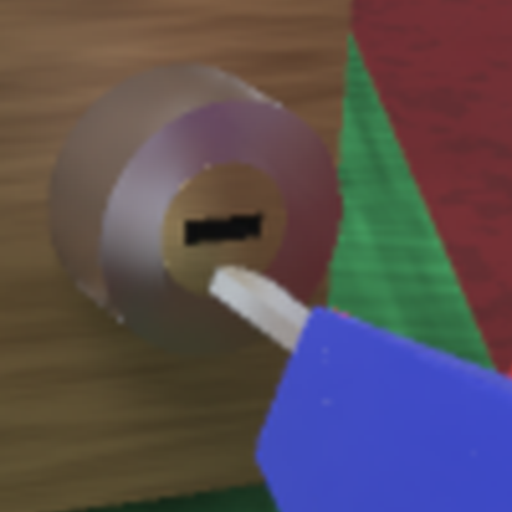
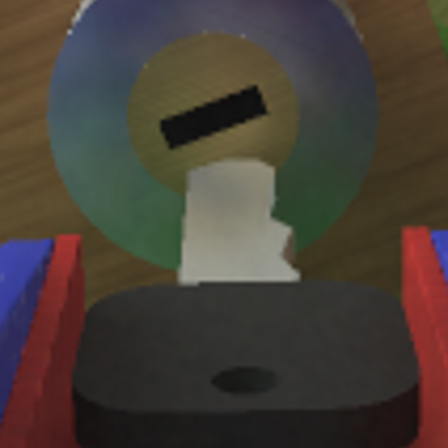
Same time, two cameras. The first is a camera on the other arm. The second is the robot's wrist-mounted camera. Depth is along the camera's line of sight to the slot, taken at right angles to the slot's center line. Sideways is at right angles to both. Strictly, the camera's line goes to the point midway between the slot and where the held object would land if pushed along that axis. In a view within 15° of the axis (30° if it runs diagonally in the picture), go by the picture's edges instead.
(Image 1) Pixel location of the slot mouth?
[223, 229]
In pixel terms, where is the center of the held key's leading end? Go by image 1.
[236, 279]
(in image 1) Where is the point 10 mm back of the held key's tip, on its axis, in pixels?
[279, 311]
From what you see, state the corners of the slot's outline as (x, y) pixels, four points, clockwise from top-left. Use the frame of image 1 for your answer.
[185, 220], [262, 212], [261, 237], [183, 245]
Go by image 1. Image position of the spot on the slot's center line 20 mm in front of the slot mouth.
[312, 291]
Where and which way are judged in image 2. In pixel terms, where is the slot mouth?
[213, 117]
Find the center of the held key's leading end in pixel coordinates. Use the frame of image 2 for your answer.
[241, 173]
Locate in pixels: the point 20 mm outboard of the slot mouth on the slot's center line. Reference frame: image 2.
[210, 185]
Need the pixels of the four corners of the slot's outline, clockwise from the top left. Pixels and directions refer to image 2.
[157, 121], [257, 84], [268, 113], [169, 150]
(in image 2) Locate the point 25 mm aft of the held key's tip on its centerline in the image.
[243, 273]
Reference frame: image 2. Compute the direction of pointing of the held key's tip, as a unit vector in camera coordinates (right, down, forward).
[-0.01, -0.27, 0.96]
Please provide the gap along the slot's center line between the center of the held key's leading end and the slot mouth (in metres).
0.0022
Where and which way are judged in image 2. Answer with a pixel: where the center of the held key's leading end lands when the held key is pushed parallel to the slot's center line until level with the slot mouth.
[241, 166]
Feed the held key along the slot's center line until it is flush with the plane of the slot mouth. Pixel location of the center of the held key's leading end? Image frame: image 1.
[226, 272]
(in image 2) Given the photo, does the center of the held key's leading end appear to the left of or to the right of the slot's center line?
Right
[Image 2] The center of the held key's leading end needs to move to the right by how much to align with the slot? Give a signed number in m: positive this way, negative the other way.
-0.0025
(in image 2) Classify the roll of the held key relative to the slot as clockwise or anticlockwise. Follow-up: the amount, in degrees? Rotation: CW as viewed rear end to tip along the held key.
20° clockwise
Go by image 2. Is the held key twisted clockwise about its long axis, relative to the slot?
Yes
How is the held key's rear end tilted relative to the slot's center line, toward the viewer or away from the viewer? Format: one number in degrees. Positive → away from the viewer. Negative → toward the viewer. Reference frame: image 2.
0
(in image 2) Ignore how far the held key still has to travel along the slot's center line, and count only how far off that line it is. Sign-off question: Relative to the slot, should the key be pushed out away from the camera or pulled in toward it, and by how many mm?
In toward the camera, 4.4 mm
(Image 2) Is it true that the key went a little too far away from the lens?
Yes
